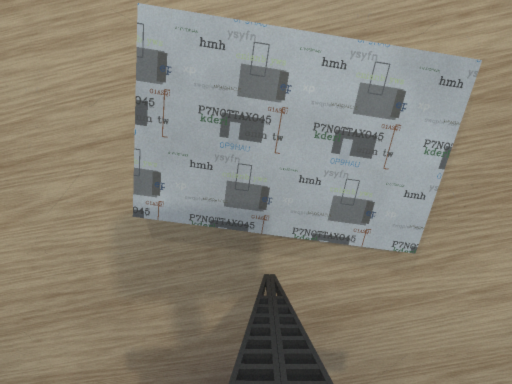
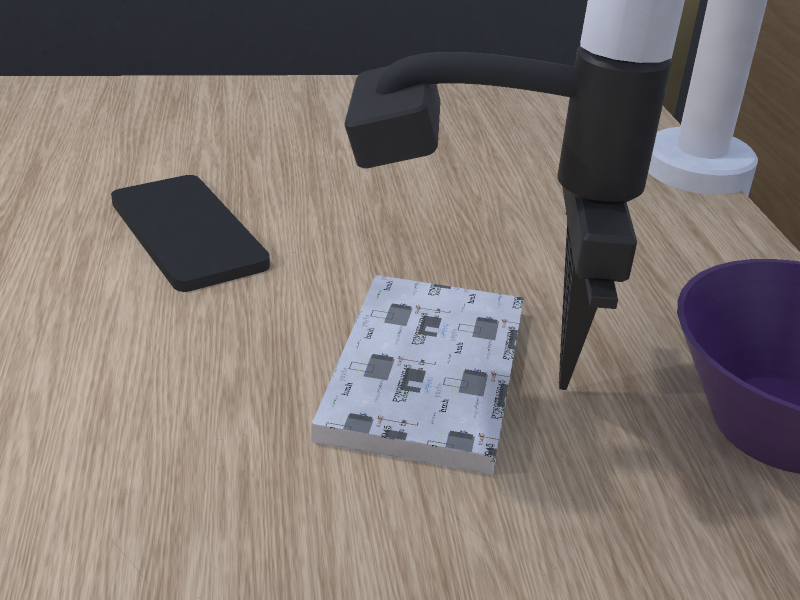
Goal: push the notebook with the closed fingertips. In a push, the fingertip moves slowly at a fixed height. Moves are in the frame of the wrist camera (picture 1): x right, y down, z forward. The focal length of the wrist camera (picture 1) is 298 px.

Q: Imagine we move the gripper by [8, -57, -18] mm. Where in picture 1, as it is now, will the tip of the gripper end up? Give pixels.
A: [285, 176]

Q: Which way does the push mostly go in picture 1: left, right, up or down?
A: up

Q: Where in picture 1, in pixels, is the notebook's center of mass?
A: [292, 142]

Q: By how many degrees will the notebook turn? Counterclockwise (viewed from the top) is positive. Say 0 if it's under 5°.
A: 0
